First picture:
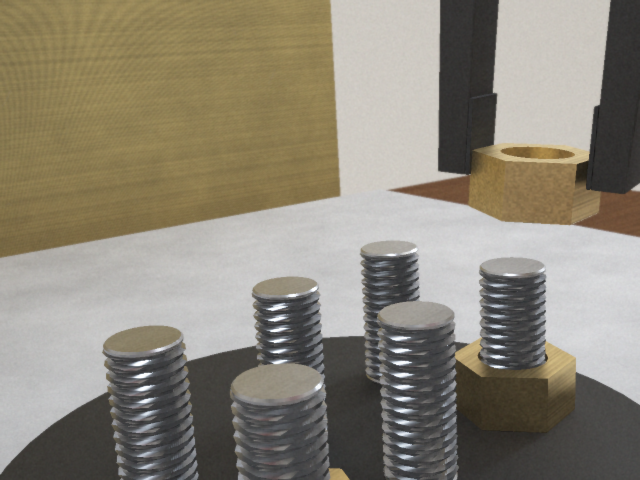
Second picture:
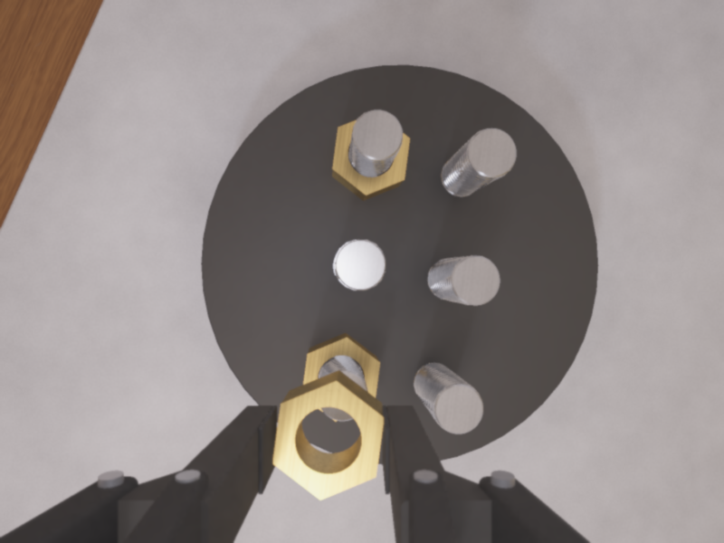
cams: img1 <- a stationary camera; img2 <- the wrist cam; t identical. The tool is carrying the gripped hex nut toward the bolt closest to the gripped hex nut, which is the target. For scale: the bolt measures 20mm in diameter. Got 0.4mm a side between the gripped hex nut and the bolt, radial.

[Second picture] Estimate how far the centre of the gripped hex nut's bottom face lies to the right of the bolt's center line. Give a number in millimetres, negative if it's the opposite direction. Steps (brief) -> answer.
Leading end at (332, 423), bolt at (343, 396)
Gap along the axis ≈ 15.9 mm
Pushed straight on, it lands at (331, 409)
Its miss has a component of 12.2 px to the left
Scale that way ≈ 2.66 px/mm
Offset = 12.2 / 2.66 = 4.6 mm
Answer: -4.6

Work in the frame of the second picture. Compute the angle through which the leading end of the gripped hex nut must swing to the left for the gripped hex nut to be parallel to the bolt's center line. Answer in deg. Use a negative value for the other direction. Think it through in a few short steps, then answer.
Leading end at (332, 423)
10 mm back along its center line: (330, 432)
If it were straight, that would be at (332, 432)
The difference has a component of 2.4 px to the left
At about 3.12 px/mm, that's 2.4 / 3.12 = 0.8 mm
Its back end leans asin(0.8 / 10) = 5° that way, so its leading end points to the right
Answer: +5

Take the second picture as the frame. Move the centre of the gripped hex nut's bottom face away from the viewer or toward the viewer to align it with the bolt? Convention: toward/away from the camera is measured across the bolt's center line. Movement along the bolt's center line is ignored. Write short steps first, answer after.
The second picture: leading end at (332, 423), bolt at (343, 396)
The first picture: leading end at (532, 210), bolt at (512, 265)
Let g be the gap along the axis, d the offset away from the second picture's camera, and s the offset to the right in the second picture
s ≈ -4.6 mm
In the second picture it looks 8.3 mm out along the axis: 0.25 g + 0.97 d + 0.05 s = 8.3
In the first picture it looks 16.2 mm out along the axis: 0.96 g + 0.26 d + 0.08 s = 16.2
Solving: g = 16.0 mm, d = 4.7 mm
Answer: Toward

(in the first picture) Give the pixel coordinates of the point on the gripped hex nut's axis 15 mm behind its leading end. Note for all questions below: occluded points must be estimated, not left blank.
(536, 159)

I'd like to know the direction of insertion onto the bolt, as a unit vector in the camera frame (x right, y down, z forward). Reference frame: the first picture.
[0.06, 0.97, 0.24]

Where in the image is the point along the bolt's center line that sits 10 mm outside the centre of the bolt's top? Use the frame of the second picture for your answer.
(344, 403)

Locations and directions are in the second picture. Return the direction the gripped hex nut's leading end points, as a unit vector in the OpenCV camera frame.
[0.00, 0.00, 1.00]

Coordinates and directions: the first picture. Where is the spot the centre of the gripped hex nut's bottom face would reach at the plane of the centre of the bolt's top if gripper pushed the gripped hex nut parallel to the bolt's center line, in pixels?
(532, 262)
